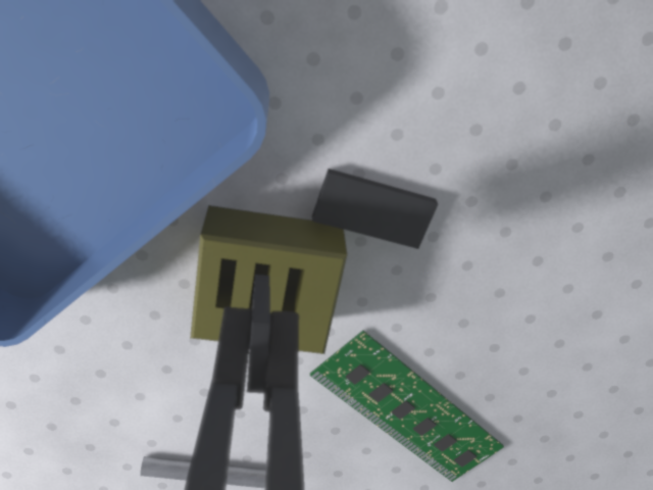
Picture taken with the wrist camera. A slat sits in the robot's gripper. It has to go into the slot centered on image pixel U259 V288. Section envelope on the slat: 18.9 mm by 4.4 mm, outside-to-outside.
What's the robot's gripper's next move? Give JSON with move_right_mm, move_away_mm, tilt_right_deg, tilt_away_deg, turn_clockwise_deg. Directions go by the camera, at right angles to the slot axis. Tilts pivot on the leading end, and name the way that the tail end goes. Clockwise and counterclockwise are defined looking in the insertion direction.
{"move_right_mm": -0.7, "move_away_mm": 5.6, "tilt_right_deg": -1, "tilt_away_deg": 15, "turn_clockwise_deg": 3}
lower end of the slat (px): (260, 304)
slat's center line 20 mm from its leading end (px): (259, 328)
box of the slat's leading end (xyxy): [250, 274, 269, 333]
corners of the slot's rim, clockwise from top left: (255, 262), (271, 264), (263, 313), (247, 311)
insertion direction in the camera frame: [-0.04, -0.48, 0.87]
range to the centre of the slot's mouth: 21.8 cm
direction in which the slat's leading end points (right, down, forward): [-0.09, -0.24, 0.97]
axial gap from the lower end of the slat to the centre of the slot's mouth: 17.4 mm
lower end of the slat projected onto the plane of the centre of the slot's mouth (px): (262, 274)
